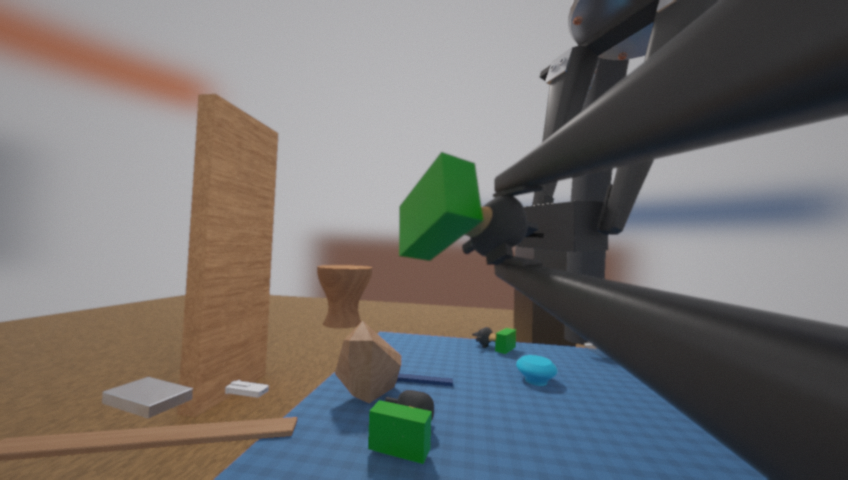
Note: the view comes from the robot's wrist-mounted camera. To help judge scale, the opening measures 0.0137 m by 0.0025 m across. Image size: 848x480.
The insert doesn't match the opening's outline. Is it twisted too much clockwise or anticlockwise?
anticlockwise
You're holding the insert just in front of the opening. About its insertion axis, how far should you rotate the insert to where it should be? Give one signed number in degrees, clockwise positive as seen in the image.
+27°
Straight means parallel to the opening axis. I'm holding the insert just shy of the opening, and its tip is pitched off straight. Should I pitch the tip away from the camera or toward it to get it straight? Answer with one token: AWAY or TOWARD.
TOWARD
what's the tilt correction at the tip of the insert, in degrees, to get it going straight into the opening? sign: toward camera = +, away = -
+5°
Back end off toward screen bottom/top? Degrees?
Toward screen top, 11°
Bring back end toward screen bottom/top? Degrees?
Toward screen bottom, 11°
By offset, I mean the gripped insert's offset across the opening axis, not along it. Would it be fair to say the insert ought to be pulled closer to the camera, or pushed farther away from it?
pushed
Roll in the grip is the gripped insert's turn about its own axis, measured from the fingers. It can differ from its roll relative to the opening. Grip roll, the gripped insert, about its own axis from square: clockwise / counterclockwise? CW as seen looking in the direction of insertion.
counterclockwise
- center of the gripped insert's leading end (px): [526, 234]
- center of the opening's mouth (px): [534, 235]
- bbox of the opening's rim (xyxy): [525, 232, 543, 237]
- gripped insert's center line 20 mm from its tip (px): [486, 224]
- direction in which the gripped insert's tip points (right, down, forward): [0.89, 0.17, 0.42]
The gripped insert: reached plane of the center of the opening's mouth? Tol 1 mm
no
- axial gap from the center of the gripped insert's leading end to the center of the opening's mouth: 26.9 mm
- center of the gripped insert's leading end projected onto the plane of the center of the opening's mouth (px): [577, 233]
